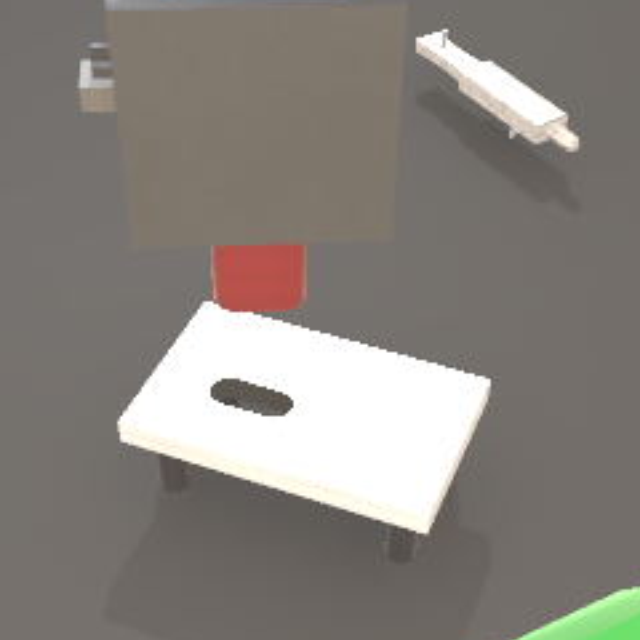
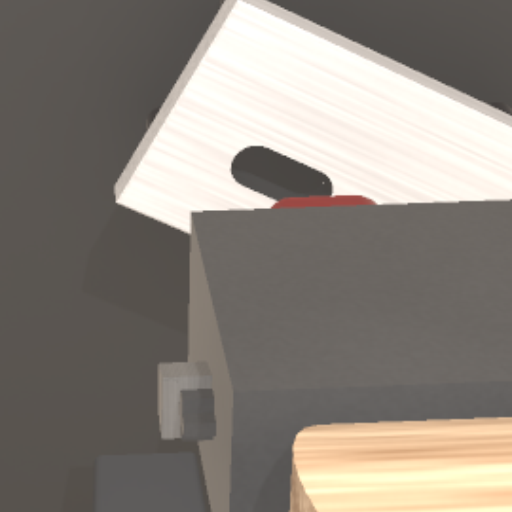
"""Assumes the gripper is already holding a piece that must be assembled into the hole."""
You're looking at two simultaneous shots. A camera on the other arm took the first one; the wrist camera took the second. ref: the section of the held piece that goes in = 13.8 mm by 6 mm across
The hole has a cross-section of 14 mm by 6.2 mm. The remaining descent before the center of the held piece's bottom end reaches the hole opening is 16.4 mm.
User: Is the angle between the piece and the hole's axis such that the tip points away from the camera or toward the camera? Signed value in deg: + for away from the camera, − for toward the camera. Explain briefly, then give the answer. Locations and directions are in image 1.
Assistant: Tip at (259, 299)
30 mm back along its center line: (255, 118)
If it were straight, that would be at (251, 124)
The difference has a component of 5.5 px away from the camera
At about 4.16 px/mm, that's 5.5 / 4.16 = 1.3 mm
Its rear end leans asin(1.3 / 30) = 2° that way, so its tip points toward the camera
Answer: -2
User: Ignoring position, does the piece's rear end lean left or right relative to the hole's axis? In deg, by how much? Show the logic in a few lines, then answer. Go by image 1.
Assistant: Tip at (259, 299)
30 mm back along its center line: (255, 118)
If it were straight, that would be at (251, 124)
The difference has a component of 4.7 px right
At about 7.51 px/mm, that's 4.7 / 7.51 = 0.6 mm
Its rear end leans asin(0.6 / 30) = 1° that way, so its tip points left
Answer: 1 degree right
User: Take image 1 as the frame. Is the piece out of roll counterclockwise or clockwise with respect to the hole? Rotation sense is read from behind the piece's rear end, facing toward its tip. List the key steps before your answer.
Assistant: Across its tip, its midline runs from (216, 301) to (302, 297)
Matched to the hole, that would run from (220, 289) to (299, 310)
So it's rolled about 28° counterclockwise
Answer: Counterclockwise
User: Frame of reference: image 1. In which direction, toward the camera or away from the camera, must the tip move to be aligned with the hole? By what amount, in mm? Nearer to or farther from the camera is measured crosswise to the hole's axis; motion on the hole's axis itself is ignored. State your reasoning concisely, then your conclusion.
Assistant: Image 1: tip at (259, 299), hole at (251, 397)
Image 2: tip at (321, 217), hole at (281, 178)
Let g be the gap along the axis, d the offset away from image 1's camera, and s the offset to the right in image 1
s ≈ 2.1 mm
In image 1 it looks 14.7 mm out along the axis: 0.72 g + 0.7 d - 0.01 s = 14.7
In image 2 it looks 5.6 mm out along the axis: 0.51 g - 0.82 d + 0.26 s = 5.6
Solving: g = 16.5 mm, d = 4.1 mm
Answer: 4.1 mm toward
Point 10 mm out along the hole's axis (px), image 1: (248, 350)
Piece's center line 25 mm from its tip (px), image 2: (366, 333)
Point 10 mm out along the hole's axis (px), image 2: (293, 219)
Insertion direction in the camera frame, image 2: [-0.01, -0.49, 0.87]
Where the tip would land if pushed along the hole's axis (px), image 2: (301, 149)
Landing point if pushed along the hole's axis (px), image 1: (263, 378)
